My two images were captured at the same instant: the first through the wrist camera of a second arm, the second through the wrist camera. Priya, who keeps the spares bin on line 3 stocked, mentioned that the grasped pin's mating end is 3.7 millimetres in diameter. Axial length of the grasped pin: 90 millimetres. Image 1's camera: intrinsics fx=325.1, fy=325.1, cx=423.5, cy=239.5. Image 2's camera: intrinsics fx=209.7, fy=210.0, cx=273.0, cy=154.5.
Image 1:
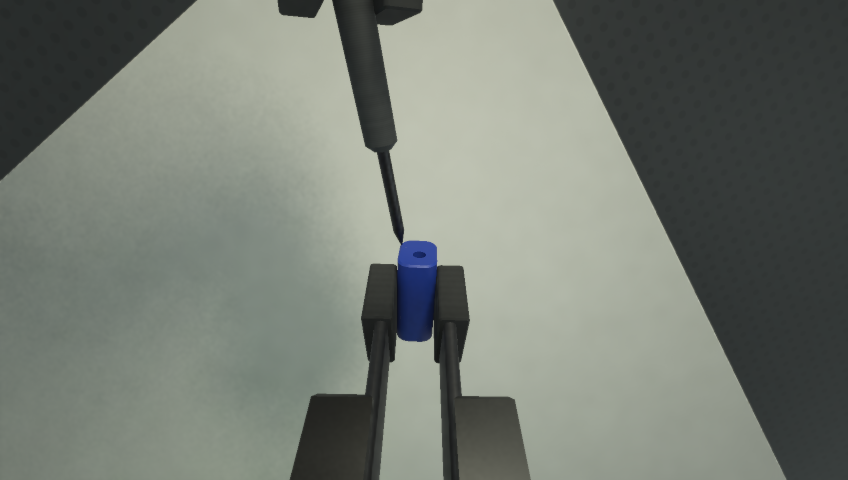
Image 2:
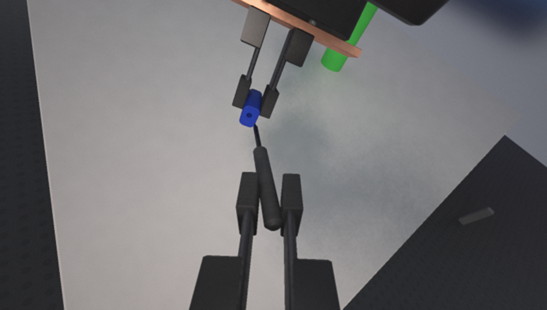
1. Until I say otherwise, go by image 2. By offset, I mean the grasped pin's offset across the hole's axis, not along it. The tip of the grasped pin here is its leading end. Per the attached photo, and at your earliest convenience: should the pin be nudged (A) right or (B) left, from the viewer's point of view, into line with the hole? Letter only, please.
B
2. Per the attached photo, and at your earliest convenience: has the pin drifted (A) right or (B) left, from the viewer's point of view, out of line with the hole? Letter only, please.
A
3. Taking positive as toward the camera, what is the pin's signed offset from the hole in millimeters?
-6 mm
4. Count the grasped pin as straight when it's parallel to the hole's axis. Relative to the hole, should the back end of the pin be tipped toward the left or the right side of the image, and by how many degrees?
Toward the left side, 10.7 degrees
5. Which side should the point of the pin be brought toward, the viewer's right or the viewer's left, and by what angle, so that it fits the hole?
The viewer's right, 10.7°
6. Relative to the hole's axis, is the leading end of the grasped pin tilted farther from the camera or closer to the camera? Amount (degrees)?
Farther, 2.9°
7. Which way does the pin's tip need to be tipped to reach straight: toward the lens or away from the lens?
Toward the lens, by 2.9°.
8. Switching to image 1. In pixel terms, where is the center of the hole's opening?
(419, 254)
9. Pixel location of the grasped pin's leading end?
(401, 244)
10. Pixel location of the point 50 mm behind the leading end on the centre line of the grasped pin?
(369, 84)
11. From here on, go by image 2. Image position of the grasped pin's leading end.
(254, 123)
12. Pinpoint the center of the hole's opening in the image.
(249, 115)
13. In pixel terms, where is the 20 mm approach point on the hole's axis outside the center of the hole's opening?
(246, 130)
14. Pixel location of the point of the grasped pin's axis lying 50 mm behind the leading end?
(263, 167)
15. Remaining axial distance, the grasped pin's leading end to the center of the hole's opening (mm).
1 mm
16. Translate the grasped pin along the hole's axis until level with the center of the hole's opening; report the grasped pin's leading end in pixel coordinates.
(254, 122)
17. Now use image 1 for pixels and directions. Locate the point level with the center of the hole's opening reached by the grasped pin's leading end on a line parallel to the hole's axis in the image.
(401, 247)
